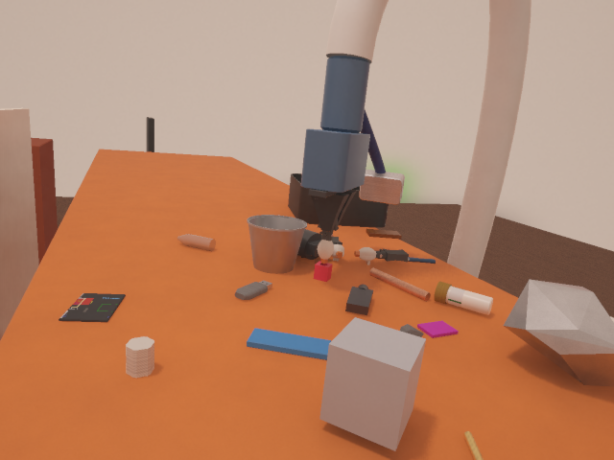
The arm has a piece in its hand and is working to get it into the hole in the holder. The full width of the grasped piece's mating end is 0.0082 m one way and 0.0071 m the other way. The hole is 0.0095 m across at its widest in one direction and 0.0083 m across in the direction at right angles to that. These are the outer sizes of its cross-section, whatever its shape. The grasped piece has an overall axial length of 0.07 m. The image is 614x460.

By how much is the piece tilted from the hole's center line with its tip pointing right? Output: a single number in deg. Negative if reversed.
0
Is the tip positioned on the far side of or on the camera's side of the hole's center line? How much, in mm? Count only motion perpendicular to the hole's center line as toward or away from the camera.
Unclear from this view: somewhere between 5.0 mm to the camera's side and 10.0 mm to the far side. I'd look again from closer, or from another side.
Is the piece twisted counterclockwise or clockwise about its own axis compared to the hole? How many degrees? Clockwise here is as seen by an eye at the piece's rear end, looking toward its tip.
Can't tell exactly from this view: probably between 29° clockwise and 36° counterclockwise. A closer look or another angle would help.
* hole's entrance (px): [323, 264]
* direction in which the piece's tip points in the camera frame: [-0.10, 0.96, 0.25]
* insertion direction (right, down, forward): [-0.10, 0.96, 0.25]
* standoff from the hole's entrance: 2.3 mm
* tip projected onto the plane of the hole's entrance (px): [323, 264]
